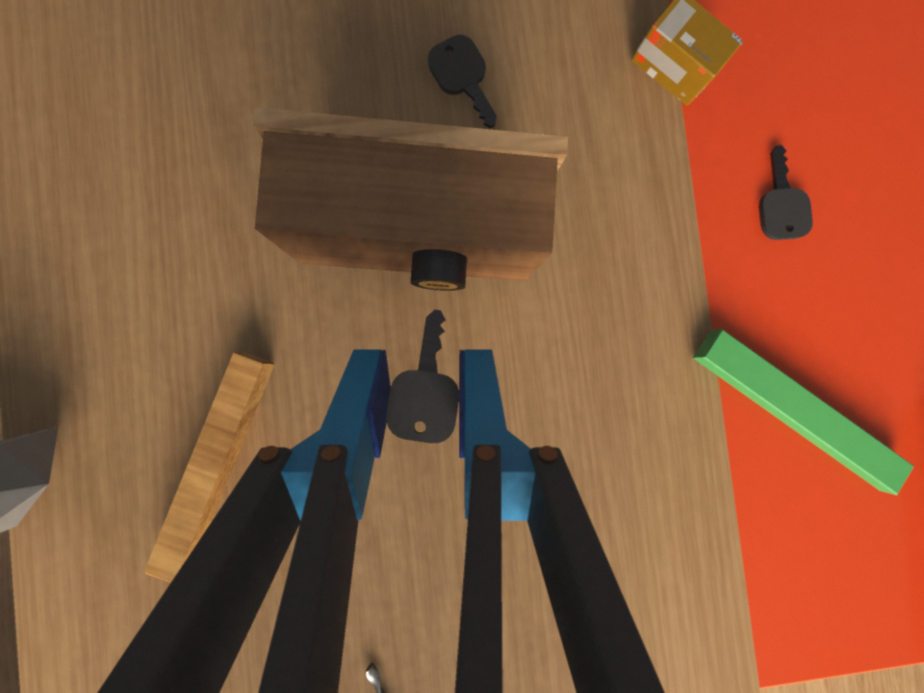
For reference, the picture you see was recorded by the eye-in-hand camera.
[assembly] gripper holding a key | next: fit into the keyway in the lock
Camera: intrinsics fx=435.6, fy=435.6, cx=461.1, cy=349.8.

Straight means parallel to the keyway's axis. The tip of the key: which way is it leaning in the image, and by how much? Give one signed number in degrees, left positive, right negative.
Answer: -5°

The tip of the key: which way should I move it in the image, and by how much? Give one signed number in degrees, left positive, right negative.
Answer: 5°

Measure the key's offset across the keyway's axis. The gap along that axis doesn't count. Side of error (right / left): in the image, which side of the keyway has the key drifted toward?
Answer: Right
